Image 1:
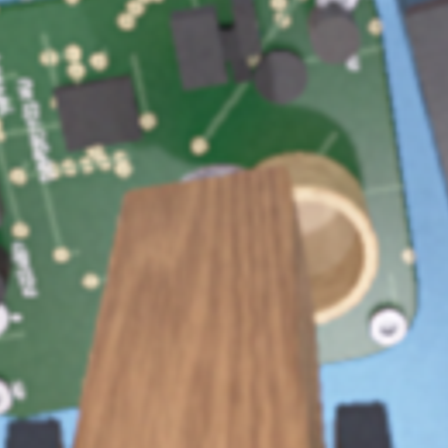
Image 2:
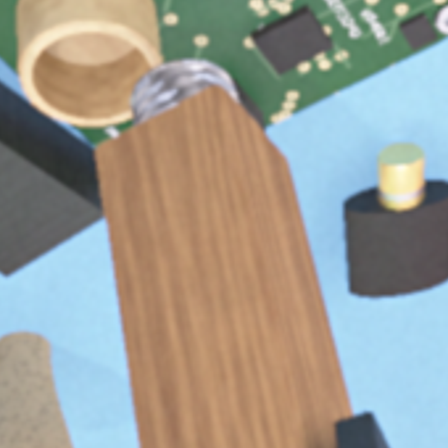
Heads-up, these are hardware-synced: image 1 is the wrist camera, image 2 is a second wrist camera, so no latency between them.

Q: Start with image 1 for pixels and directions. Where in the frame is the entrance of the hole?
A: (303, 258)
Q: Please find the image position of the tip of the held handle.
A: (222, 219)
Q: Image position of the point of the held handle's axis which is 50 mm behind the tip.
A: (213, 400)
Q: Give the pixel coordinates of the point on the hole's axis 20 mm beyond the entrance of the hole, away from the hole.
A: (313, 326)
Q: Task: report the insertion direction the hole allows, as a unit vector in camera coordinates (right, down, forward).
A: [-0.11, -0.40, 0.91]
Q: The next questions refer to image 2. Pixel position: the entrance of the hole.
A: (92, 77)
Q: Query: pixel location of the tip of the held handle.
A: (182, 96)
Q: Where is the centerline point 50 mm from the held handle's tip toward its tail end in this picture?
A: (240, 376)
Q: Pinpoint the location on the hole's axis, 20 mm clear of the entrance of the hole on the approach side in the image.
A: (101, 178)
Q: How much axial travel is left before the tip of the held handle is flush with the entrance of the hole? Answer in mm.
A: 2.4 mm
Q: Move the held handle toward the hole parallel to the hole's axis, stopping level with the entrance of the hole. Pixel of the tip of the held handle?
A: (181, 85)
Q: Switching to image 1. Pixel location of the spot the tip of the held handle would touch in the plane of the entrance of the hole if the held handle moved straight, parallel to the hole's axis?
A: (222, 212)
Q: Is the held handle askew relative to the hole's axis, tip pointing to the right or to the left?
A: Right
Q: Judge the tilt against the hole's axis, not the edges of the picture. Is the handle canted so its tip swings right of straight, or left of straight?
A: Right
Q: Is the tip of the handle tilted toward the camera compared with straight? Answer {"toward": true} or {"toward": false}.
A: {"toward": false}
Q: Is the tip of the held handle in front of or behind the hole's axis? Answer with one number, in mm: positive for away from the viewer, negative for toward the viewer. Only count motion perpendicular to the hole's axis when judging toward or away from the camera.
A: -7.8
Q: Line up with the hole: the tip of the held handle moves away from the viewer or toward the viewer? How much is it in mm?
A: Away, 7.8 mm
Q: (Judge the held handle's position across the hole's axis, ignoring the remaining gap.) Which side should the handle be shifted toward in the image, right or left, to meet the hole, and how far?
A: Right, 10.2 mm
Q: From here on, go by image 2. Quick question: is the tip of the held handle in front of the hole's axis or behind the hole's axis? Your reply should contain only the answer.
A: Behind
